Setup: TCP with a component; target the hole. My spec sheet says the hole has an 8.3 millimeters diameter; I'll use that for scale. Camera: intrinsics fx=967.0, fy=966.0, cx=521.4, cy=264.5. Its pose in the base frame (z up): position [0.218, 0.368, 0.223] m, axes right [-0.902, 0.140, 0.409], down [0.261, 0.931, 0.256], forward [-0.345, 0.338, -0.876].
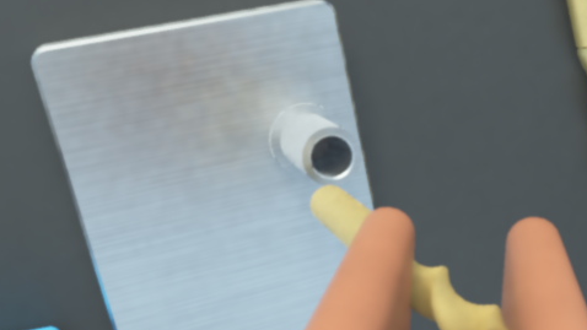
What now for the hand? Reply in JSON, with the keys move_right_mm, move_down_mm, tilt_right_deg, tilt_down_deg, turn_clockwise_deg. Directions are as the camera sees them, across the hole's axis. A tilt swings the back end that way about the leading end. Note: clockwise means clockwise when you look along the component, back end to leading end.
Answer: {"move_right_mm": 3.5, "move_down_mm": -6.9, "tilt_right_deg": 0, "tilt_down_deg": 0, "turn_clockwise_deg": 0}
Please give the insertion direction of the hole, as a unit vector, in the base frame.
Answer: [0.00, 0.00, -1.00]
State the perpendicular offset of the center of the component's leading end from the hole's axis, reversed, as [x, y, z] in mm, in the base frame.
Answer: [-4.5, -6.3, 0.0]
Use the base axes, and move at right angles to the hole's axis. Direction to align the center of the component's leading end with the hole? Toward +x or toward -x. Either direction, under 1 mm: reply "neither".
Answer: -x
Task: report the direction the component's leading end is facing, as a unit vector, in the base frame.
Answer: [0.00, 0.00, -1.00]
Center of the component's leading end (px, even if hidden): [328, 203]
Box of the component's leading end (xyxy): [313, 188, 343, 218]
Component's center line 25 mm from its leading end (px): [364, 233]
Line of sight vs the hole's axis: 16°
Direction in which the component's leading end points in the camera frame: [-0.41, -0.25, 0.88]
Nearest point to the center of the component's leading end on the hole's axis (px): [345, 165]
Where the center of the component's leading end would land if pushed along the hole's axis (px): [316, 192]
